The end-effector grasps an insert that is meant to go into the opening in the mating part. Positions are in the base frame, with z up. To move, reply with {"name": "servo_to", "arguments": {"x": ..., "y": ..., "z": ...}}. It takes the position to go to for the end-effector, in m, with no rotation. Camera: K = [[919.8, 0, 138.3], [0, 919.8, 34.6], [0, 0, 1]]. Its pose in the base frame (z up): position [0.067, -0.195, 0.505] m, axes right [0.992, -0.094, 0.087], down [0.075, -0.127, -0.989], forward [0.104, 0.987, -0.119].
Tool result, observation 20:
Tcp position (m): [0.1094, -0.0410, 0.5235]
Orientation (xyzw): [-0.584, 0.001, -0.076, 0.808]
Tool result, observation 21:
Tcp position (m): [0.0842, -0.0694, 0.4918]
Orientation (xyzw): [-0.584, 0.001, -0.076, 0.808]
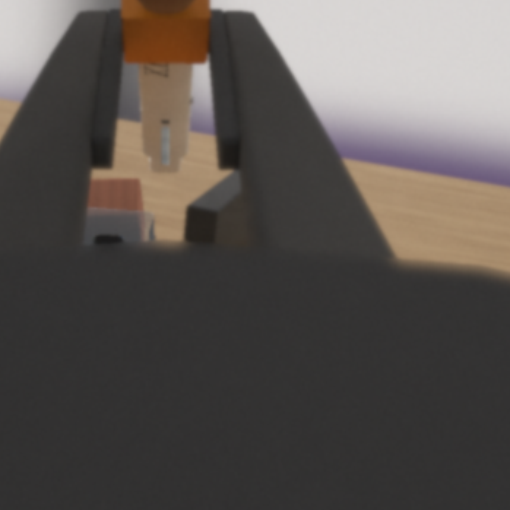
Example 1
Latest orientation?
[-0.584, 0.001, -0.076, 0.808]
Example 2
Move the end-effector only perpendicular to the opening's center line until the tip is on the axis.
{"name": "servo_to", "arguments": {"x": 0.0773, "y": -0.0692, "z": 0.4919}}
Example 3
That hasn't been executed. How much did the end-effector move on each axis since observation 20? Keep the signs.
[-0.0252, -0.0284, -0.0317]
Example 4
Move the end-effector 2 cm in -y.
{"name": "servo_to", "arguments": {"x": 0.0842, "y": -0.0894, "z": 0.4918}}
